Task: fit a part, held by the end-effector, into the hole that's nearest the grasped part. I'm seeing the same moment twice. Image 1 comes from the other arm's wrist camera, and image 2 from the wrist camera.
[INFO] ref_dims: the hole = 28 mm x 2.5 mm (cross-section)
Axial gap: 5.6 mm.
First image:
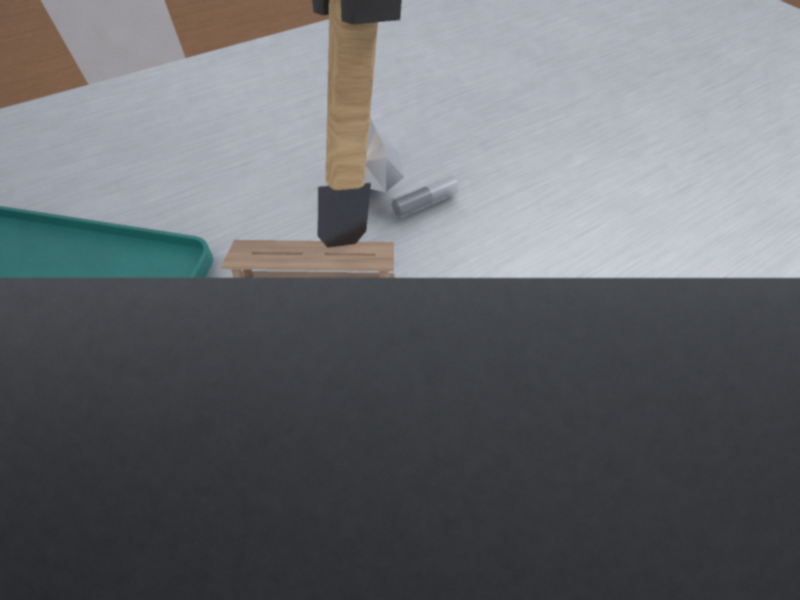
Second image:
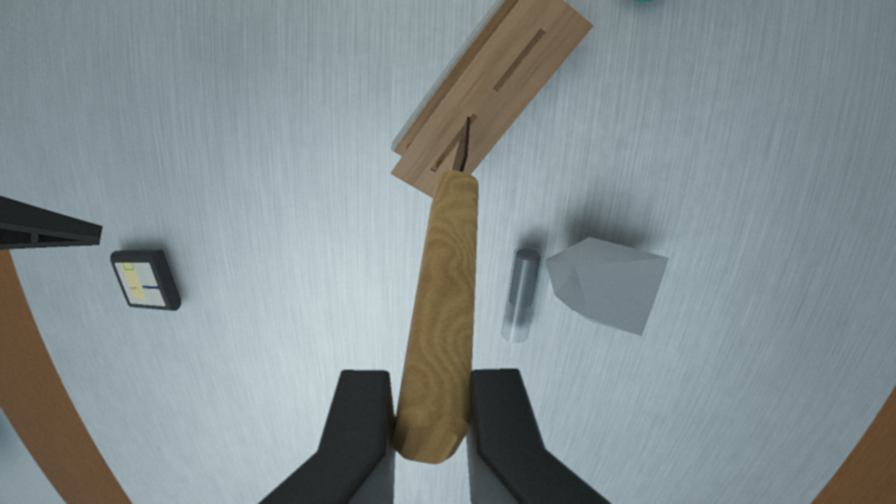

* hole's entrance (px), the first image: (350, 254)
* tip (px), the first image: (341, 245)
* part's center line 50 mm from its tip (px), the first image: (346, 158)
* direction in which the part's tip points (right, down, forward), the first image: [-0.13, 0.73, 0.67]
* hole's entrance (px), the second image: (453, 143)
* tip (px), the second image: (460, 140)
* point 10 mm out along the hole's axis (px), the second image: (454, 154)
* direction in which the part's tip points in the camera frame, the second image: [0.07, -0.64, 0.77]
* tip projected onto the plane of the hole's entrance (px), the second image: (459, 134)
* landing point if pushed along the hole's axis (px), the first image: (342, 254)

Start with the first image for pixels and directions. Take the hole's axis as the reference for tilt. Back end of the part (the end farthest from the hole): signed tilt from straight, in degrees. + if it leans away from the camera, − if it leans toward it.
-3.6°

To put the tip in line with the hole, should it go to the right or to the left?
right

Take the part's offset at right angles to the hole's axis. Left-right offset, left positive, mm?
4.2 mm

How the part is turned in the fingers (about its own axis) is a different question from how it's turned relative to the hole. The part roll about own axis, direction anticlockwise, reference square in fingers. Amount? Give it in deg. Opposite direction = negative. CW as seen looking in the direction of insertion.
-12.1

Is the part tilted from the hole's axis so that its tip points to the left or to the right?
left

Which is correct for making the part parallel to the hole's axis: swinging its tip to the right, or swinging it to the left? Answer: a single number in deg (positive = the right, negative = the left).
+5.9

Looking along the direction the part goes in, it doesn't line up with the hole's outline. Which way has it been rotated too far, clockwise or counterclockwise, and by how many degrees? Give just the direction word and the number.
counterclockwise 21.8

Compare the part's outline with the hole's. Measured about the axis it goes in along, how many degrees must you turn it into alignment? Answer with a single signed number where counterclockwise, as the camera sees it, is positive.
-21.8 degrees

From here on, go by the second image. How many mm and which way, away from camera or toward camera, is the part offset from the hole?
3.3 mm toward the camera.

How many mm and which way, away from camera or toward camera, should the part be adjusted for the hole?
3.3 mm away from the camera.

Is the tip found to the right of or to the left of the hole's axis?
right

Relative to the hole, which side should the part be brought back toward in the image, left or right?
Left
